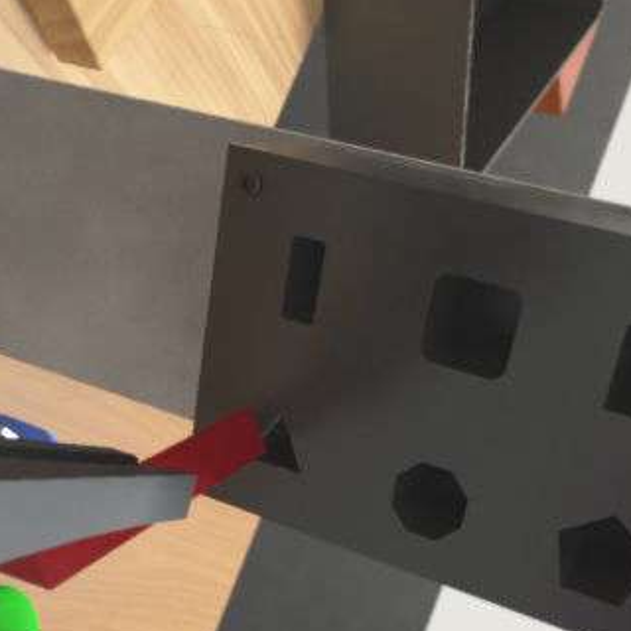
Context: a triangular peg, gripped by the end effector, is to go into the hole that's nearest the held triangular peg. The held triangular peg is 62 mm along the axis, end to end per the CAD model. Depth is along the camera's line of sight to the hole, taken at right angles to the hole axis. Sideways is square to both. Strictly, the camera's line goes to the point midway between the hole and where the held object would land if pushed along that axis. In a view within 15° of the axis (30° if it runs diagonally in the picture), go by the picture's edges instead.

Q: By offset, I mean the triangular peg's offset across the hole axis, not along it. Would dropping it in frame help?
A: Yes
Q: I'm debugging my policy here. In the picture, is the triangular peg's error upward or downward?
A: Upward
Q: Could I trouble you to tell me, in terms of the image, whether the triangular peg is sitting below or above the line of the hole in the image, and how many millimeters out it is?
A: Above, 5.2 mm
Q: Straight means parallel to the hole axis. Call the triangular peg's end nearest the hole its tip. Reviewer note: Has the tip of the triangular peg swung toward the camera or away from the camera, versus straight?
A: The tip has swung 2° away from the camera.
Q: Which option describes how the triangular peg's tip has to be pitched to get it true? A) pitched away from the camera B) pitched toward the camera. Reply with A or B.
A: B
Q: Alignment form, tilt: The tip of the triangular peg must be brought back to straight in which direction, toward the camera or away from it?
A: The tip must be brought back 2° toward the camera.
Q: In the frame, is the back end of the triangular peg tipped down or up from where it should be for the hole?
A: down
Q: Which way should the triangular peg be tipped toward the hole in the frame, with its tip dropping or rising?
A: dropping
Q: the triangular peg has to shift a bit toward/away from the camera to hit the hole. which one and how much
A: toward, 2.5 mm
